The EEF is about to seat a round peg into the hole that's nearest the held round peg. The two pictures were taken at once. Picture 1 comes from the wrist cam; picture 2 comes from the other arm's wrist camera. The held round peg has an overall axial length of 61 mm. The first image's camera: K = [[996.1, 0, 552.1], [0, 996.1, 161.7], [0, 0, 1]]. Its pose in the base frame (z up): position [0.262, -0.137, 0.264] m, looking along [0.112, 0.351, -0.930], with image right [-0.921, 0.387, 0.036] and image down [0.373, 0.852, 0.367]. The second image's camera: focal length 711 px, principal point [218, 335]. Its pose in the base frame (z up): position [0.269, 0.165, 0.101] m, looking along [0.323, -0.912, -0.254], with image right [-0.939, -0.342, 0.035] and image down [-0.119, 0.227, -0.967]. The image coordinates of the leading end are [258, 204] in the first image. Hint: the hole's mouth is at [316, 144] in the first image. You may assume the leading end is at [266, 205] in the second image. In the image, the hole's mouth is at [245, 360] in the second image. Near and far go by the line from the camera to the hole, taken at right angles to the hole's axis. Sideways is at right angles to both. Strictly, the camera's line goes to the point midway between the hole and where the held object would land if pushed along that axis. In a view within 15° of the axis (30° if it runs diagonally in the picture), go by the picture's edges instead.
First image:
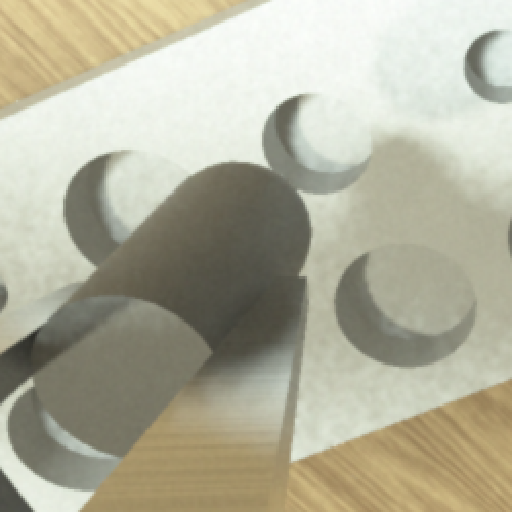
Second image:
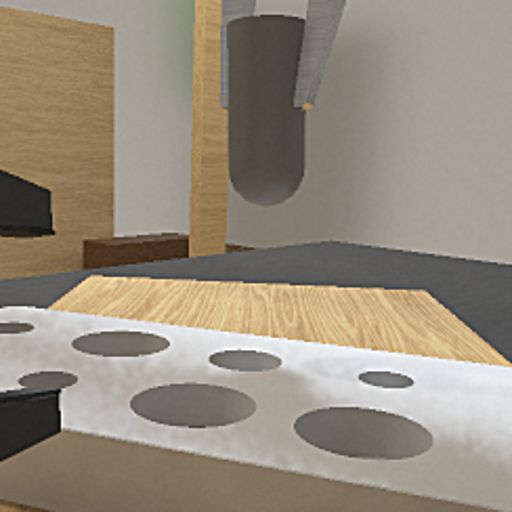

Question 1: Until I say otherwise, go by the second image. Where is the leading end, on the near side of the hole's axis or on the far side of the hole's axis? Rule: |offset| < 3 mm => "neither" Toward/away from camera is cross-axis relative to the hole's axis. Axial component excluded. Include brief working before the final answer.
The second image: leading end at [266, 205], hole at [245, 360]
The first image: leading end at [258, 204], hole at [316, 144]
Let g be the gap along the axis, d the offset away from the second image's camera, and s the offset to the right in the second image
s ≈ 4.8 mm
In the second image it looks 55.5 mm out along the axis: 0.96 g + 0.29 d = 55.5
In the first image it looks -4.6 mm across the axis (right is positive): -0.94 d + 0.35 s = -4.6
Solving: g = 55.8 mm, d = 6.7 mm
So: Far side
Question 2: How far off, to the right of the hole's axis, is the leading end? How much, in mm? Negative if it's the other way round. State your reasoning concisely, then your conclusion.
Leading end at [266, 205], hole at [245, 360]
Gap along the axis ≈ 55.9 mm
Pushed straight in, it lands at [258, 355]
Its miss has a component of 12.9 px right
Scale that way ≈ 2.68 px/mm
Offset = 12.9 / 2.68 = 4.8 mm
So: 4.8
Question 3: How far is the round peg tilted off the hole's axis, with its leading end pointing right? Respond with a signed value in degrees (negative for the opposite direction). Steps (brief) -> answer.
Leading end at [266, 205]
50 mm back along its center line: [266, 58]
If it were straight, that would be at [273, 57]
The difference has a component of 7.1 px left
At about 2.93 px/mm, that's 7.1 / 2.93 = 2.4 mm
Its tail end leans asin(2.4 / 50) = 3° that way, so its leading end points right
So: 3
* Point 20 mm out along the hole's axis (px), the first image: [301, 174]
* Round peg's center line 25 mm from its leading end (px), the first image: [214, 263]
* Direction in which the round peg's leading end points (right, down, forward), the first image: [0.03, -0.37, 0.93]
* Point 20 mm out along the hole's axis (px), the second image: [247, 307]
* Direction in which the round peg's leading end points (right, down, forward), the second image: [0.01, 0.98, 0.21]
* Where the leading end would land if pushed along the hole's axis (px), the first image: [311, 113]
